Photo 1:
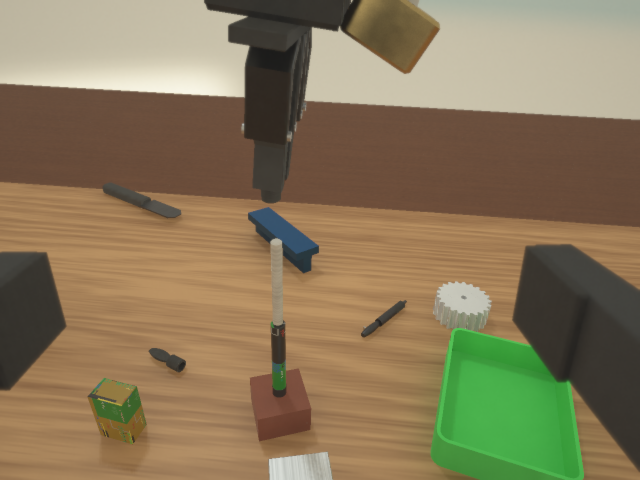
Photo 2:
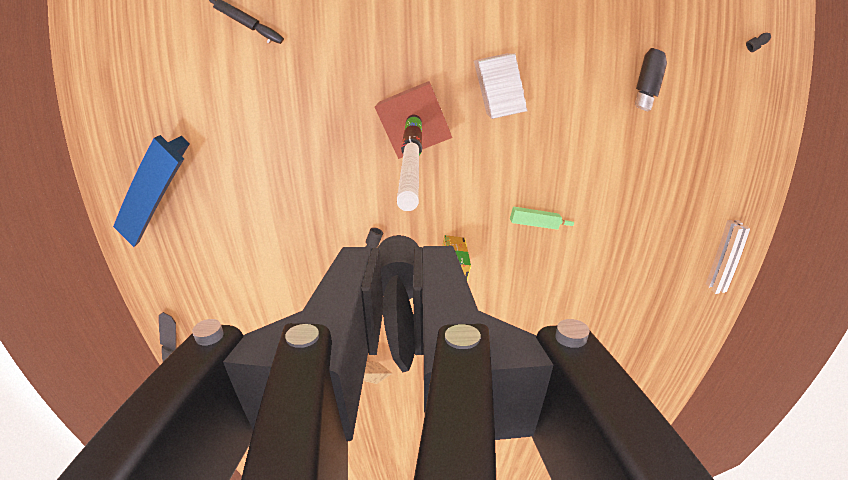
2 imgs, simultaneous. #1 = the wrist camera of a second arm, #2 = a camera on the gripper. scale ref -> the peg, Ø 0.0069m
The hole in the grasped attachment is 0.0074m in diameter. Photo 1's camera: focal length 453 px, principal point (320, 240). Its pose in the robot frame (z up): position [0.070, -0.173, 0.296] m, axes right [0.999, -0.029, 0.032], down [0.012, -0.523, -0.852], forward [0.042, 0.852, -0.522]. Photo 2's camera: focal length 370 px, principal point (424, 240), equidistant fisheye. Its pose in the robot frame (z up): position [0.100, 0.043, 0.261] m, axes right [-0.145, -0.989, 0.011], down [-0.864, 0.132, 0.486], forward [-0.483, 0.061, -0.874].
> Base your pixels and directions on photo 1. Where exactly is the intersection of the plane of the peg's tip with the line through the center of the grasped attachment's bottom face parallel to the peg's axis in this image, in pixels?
(272, 238)

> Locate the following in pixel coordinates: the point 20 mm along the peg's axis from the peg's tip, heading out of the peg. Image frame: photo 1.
(275, 210)

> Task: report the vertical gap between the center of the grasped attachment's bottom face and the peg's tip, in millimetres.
26 mm

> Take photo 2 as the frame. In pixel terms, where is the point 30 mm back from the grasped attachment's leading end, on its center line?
(400, 340)

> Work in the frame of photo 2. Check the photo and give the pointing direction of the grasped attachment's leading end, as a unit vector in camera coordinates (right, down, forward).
[-0.07, -0.50, 0.86]

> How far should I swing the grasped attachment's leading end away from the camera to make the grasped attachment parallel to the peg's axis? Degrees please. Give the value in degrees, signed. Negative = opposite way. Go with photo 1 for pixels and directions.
-2.9

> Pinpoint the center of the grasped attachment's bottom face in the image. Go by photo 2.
(398, 253)

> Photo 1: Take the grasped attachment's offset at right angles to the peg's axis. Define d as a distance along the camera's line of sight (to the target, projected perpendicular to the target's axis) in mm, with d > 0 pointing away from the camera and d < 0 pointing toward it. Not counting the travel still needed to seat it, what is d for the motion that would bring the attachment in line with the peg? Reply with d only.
-2

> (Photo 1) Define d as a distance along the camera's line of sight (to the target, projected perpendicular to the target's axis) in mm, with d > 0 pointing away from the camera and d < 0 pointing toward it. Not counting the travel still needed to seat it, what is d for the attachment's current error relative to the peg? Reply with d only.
2

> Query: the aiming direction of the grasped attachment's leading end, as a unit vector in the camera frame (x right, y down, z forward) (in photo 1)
[-0.01, 0.82, 0.57]

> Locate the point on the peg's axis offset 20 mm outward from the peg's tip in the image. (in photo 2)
(405, 232)

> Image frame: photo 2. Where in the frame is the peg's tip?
(407, 202)

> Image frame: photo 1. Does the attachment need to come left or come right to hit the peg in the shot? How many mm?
Right, 2 mm

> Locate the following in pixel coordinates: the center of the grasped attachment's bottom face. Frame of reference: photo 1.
(271, 198)

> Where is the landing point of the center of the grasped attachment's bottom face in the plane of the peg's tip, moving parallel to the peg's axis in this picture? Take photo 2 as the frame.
(402, 210)

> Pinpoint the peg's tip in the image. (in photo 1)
(276, 240)

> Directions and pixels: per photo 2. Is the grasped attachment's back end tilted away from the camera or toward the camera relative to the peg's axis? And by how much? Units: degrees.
away, 0.9°
